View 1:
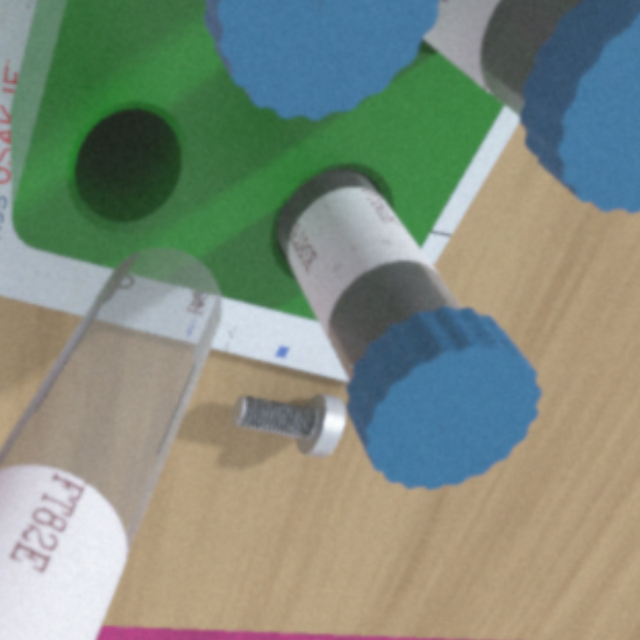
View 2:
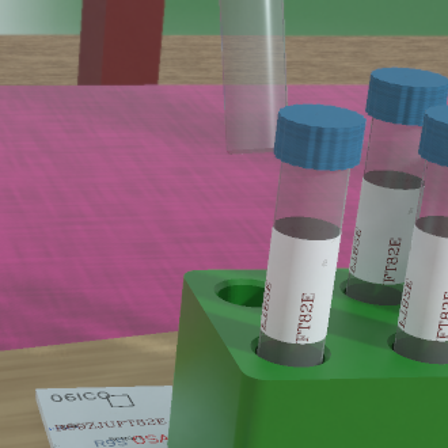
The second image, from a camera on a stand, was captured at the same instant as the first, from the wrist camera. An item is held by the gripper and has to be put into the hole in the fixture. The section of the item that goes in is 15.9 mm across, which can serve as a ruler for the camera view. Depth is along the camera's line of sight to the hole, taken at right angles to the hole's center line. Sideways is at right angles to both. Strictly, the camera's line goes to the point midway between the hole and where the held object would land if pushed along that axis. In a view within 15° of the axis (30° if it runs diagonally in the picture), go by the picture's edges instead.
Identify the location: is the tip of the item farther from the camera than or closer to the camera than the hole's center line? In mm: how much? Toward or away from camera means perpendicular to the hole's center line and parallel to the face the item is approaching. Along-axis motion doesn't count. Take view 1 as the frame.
3.6 mm farther
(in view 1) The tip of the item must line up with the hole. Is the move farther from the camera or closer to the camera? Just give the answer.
Closer
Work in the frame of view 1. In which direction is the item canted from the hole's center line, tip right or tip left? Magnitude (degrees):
17° right
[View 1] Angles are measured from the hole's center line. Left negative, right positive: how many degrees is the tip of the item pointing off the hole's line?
17°
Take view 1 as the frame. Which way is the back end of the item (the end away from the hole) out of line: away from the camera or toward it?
Toward it
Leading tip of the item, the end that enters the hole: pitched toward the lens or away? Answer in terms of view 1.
Away
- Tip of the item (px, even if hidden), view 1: [162, 306]
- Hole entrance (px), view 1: [128, 170]
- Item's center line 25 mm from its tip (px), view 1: [115, 397]
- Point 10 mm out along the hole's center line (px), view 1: [135, 194]
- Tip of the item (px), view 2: [257, 152]
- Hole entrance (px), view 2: [250, 292]
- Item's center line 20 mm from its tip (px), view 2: [254, 73]
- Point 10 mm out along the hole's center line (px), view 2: [254, 258]
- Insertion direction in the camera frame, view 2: [-0.05, 0.91, 0.41]
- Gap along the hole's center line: 39.6 mm
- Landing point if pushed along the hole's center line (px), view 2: [241, 295]
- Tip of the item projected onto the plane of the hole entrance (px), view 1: [132, 193]
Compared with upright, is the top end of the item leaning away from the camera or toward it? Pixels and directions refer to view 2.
away
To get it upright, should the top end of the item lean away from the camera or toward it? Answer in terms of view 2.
toward
